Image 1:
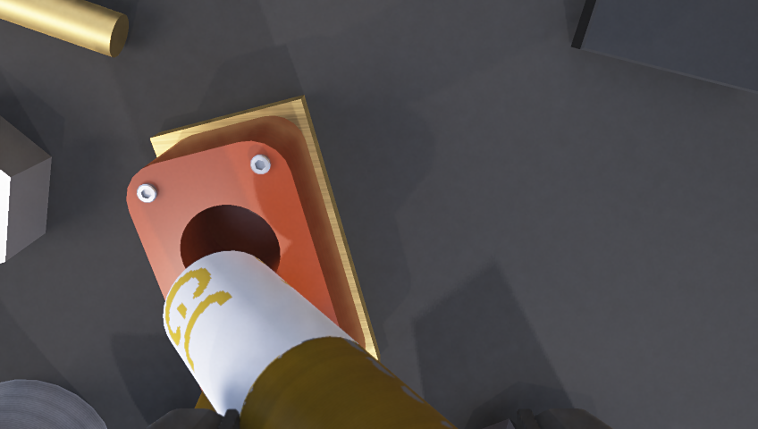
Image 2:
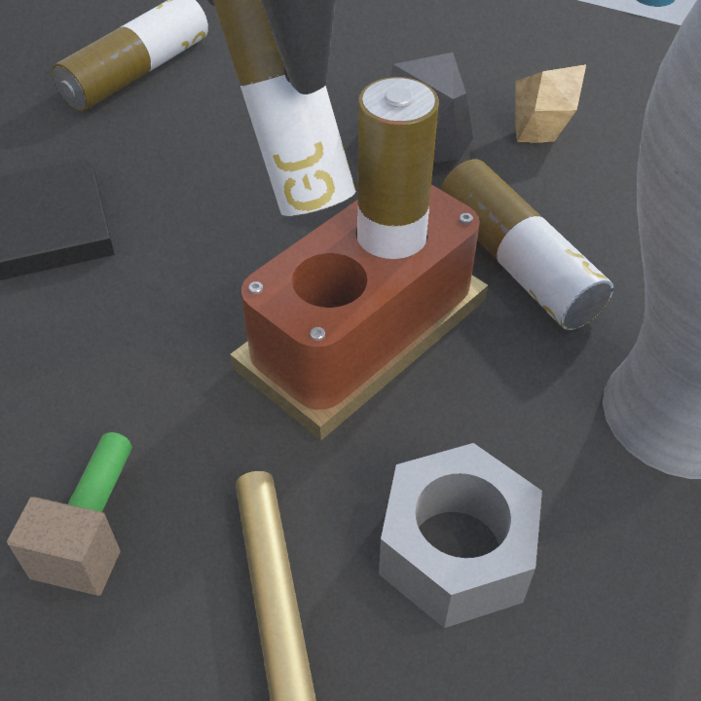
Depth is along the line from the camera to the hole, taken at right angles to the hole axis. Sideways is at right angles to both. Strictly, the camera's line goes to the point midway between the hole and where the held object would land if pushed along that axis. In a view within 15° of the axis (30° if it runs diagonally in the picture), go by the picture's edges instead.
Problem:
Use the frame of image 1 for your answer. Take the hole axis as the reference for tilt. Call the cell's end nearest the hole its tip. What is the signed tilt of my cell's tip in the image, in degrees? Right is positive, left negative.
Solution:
-29°

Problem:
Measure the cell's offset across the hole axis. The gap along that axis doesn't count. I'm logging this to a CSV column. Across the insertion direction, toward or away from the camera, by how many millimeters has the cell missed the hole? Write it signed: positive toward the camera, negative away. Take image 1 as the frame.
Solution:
2.5

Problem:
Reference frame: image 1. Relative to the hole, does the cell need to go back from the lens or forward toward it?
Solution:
Back from the lens, 2.5 mm.

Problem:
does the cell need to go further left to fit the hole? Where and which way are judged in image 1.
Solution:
yes

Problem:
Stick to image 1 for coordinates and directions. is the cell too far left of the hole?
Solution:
no

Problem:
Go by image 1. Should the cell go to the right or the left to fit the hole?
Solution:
It should go to the left.
